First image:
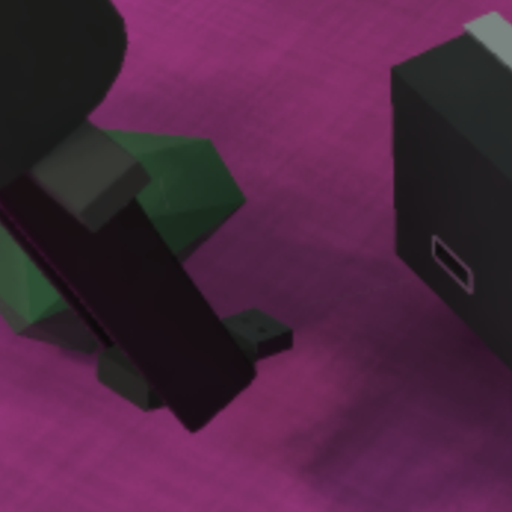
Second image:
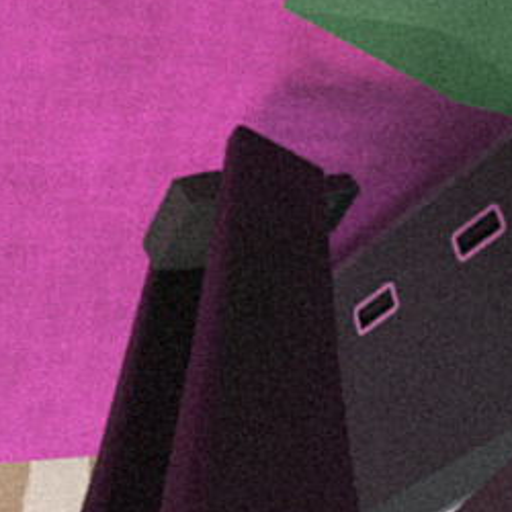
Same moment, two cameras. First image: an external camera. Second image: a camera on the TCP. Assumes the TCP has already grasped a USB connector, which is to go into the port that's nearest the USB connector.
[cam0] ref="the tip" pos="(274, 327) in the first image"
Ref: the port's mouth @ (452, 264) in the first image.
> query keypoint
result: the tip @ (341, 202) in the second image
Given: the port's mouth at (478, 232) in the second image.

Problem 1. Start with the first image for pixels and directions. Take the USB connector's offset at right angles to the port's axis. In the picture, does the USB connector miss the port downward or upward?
It misses upward in the picture.

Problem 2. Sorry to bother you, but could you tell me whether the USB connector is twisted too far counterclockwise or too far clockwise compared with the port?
Counterclockwise

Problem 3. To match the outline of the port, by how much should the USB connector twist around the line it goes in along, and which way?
Clockwise, 11°.

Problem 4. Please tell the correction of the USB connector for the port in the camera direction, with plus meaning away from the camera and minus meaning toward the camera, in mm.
+2.7 mm

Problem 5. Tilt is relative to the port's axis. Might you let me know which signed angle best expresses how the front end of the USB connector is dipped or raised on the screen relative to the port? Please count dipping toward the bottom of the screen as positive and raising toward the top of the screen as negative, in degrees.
+5°

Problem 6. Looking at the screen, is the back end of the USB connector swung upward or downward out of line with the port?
upward

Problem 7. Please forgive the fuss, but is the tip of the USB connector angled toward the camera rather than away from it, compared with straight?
No

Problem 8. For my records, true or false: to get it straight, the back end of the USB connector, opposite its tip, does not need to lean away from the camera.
False
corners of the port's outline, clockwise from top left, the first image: (434, 238), (469, 272), (469, 290), (435, 255)
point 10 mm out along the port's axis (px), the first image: (413, 283)
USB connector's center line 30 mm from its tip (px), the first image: (159, 368)
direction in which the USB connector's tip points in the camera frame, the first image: [0.73, -0.21, 0.65]
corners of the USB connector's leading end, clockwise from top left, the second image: (349, 171), (362, 189), (334, 233), (322, 215)
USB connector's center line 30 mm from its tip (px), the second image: (211, 218)
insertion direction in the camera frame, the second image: [0.78, 0.33, 0.54]
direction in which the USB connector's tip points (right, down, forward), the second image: [0.76, 0.03, 0.65]
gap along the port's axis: 42.8 mm
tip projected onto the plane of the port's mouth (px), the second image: (491, 248)
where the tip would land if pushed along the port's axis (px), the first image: (446, 241)

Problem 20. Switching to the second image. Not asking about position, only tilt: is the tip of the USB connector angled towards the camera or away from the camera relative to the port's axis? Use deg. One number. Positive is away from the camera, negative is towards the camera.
7

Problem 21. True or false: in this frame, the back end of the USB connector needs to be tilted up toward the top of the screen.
True
